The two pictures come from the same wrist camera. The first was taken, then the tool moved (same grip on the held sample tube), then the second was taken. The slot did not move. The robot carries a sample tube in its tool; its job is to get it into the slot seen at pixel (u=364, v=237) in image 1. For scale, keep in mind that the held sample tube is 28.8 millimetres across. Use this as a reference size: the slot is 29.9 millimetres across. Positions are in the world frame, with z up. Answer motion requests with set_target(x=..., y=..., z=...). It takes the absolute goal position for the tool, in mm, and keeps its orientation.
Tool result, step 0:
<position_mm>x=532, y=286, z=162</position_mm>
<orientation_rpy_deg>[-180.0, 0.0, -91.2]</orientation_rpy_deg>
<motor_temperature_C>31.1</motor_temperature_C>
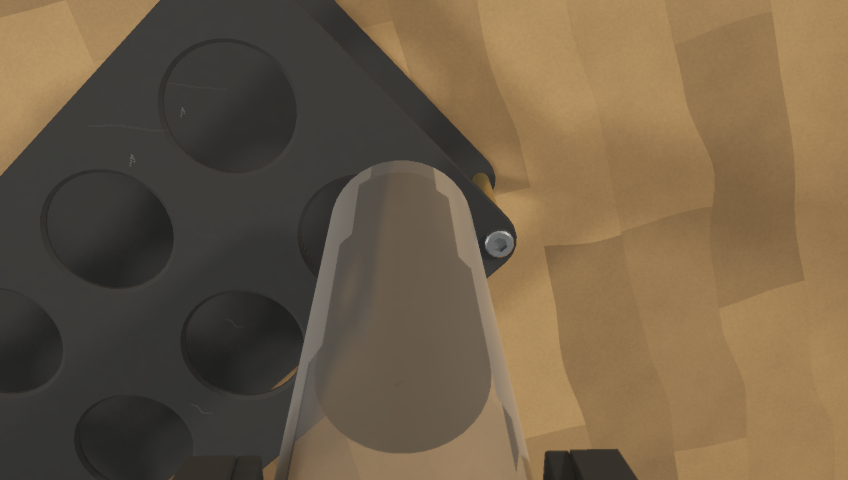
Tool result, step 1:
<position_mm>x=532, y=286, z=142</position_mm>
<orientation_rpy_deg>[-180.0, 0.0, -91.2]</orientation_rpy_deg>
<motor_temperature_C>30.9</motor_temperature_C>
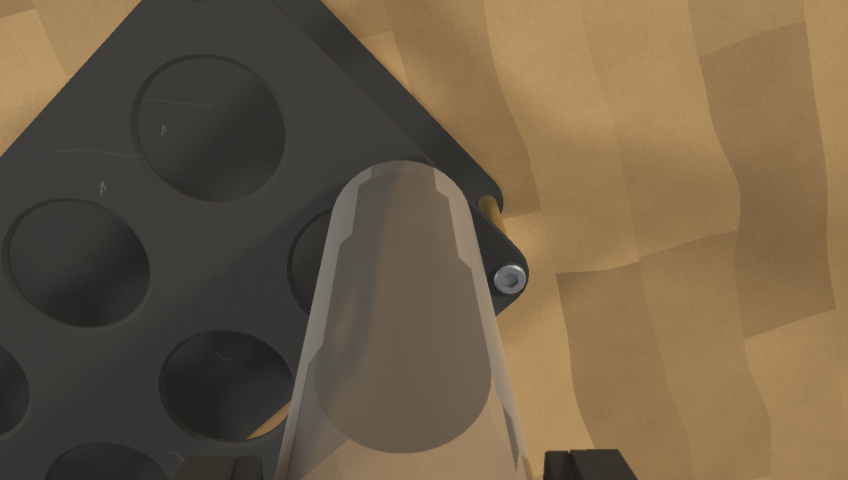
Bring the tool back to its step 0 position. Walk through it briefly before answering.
Now at x=532, y=286, z=142
Move by x=0, y=0, z=20
x: 532 + 0 = 532
y: 286 + 0 = 286
z: 142 + 20 = 162
=> set_target(x=532, y=286, z=162)
